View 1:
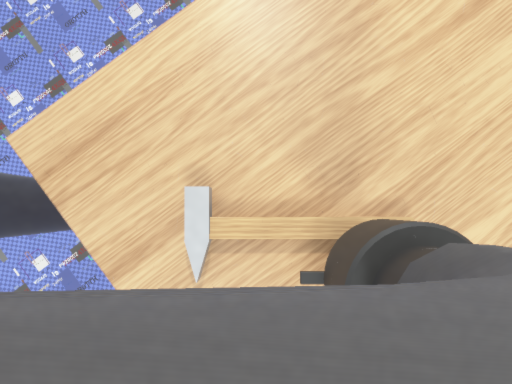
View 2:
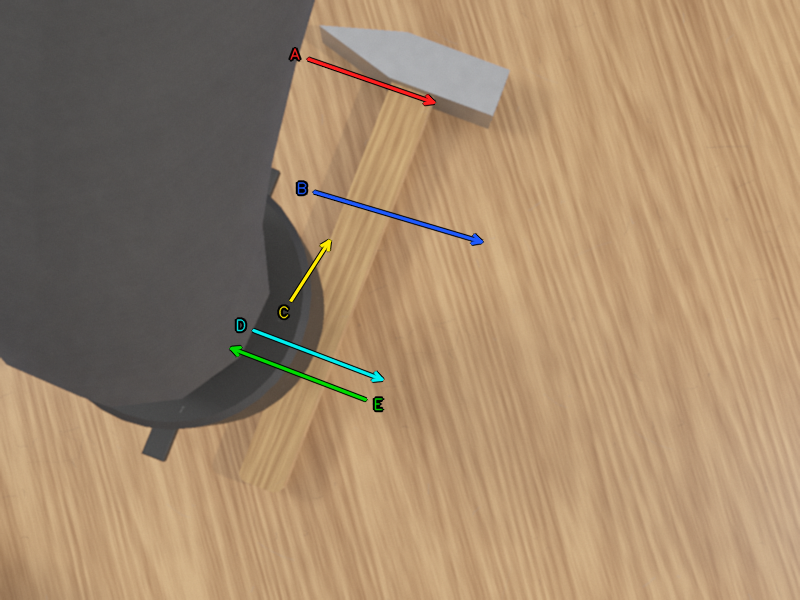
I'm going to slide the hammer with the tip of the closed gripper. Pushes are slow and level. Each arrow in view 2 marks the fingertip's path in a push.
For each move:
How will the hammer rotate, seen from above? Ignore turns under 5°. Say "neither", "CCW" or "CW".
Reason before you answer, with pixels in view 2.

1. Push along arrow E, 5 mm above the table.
Center of mass: [416, 100]
Path: [365, 399] to [231, 348]
Looking along the push, its line passes 139 mm left of the center of mass.
Pushing on the left turns it clockwise.
Answer: CW
